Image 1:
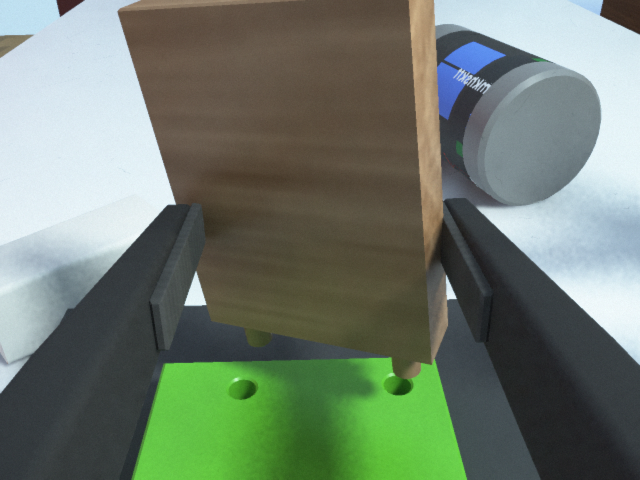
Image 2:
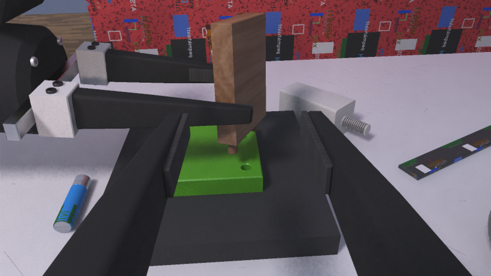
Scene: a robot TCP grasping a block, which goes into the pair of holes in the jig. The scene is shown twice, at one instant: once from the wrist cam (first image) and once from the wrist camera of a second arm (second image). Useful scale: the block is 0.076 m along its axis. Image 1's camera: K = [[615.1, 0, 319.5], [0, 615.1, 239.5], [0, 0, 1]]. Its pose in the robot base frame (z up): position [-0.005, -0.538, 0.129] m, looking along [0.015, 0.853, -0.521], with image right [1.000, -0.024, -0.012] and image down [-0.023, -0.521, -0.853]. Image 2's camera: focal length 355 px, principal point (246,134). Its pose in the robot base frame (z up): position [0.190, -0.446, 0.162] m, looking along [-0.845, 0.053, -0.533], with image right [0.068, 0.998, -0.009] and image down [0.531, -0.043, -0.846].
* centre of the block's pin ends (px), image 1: (329,354)
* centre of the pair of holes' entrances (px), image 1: (319,385)
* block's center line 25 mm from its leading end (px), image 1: (312,261)
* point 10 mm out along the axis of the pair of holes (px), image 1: (319,352)
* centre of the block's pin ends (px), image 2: (244,140)
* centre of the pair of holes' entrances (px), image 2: (244,150)
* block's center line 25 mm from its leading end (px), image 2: (243,104)
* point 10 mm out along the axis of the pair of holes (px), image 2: (244,138)
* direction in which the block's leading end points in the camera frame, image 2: [0.02, 0.91, 0.42]
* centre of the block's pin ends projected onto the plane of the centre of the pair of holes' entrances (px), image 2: (244,152)
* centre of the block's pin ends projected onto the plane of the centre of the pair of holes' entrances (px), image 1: (329,385)

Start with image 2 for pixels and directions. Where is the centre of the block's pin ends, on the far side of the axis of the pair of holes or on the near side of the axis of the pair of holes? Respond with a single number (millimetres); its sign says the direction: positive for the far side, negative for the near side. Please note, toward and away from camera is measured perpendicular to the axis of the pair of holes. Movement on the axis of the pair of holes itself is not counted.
-2.3

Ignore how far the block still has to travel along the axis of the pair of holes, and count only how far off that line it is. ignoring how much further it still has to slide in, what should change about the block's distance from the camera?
make it farther

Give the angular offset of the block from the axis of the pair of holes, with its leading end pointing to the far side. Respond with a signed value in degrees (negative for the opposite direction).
-7

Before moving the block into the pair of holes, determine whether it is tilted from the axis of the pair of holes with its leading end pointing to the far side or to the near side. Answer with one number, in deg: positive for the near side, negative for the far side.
7

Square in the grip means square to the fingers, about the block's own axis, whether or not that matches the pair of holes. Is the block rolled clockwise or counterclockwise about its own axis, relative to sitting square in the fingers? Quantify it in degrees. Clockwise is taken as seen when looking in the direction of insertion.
26° clockwise

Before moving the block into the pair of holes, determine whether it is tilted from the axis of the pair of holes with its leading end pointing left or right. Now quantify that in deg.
1° right

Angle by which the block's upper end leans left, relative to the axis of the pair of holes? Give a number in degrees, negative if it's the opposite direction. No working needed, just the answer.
1

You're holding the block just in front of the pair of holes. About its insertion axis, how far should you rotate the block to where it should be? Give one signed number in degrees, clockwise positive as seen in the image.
-26°
